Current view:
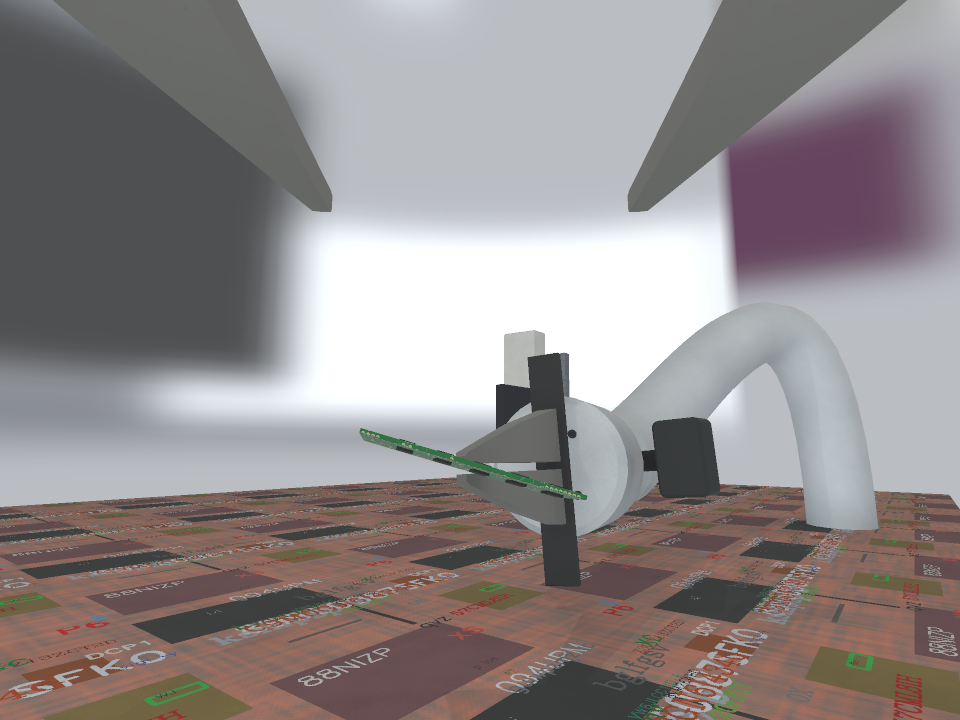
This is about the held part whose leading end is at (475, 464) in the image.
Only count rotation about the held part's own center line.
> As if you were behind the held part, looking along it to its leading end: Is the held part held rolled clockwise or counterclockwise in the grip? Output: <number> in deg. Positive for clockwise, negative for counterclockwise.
-19

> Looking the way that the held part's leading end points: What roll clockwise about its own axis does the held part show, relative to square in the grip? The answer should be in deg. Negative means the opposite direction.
-19
